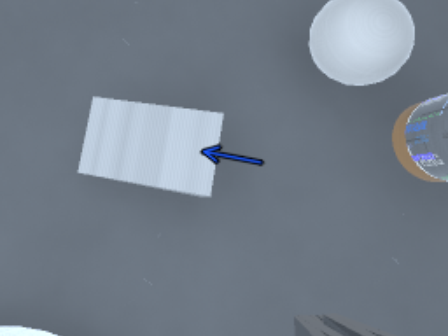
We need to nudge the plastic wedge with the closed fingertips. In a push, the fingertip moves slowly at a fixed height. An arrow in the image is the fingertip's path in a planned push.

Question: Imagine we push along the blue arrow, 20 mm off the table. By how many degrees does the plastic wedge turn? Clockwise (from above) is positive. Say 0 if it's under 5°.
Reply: 0
